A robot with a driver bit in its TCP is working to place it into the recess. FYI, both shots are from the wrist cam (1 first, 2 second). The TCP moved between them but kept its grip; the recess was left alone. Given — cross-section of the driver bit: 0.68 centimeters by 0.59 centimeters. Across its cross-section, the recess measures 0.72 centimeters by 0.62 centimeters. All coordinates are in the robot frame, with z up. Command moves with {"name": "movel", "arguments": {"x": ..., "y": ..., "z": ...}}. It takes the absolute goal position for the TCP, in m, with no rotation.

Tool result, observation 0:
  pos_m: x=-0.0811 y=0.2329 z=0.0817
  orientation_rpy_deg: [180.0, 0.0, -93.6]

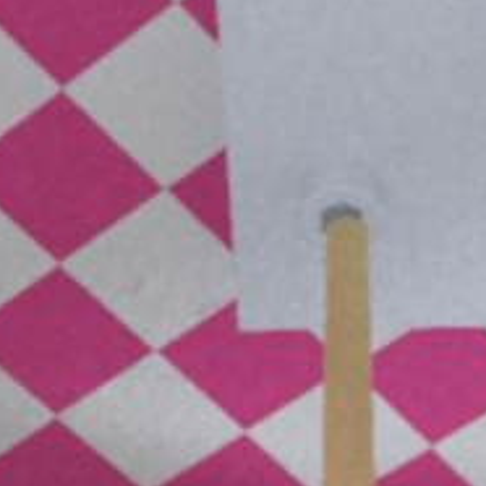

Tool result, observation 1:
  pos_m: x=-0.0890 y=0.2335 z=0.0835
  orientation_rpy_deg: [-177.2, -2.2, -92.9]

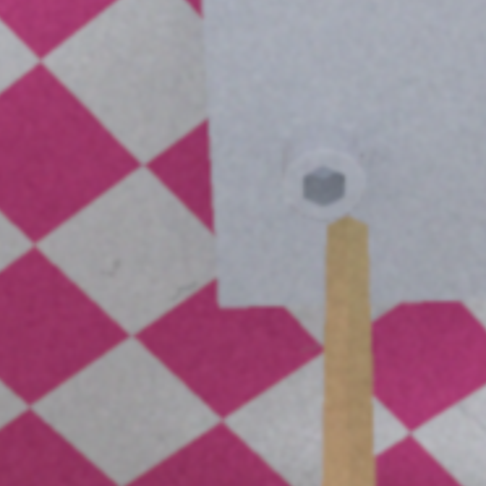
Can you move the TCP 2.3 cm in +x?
{"name": "movel", "arguments": {"x": -0.0660, "y": 0.2335, "z": 0.0835}}

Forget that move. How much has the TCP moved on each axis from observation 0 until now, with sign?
x=-0.0079 y=0.0006 z=0.0018
